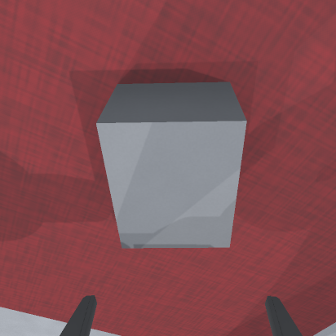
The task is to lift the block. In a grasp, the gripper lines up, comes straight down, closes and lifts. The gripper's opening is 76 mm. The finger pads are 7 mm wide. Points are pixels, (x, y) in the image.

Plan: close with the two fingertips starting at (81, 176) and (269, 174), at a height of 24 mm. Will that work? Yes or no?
Yes
